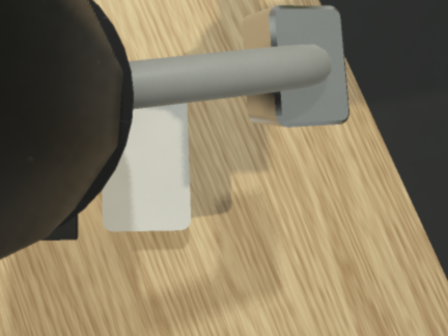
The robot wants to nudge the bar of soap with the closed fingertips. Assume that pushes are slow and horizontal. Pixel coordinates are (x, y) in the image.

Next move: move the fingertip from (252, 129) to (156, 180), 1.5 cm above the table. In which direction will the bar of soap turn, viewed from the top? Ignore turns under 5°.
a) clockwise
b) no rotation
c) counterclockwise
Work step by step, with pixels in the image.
In the image, it goes mostly left.
The center of mass is at (144, 158).
The push's line passes below the center of mass.
Pushing left, below the center of mass, turns it clockwise.
Answer: a
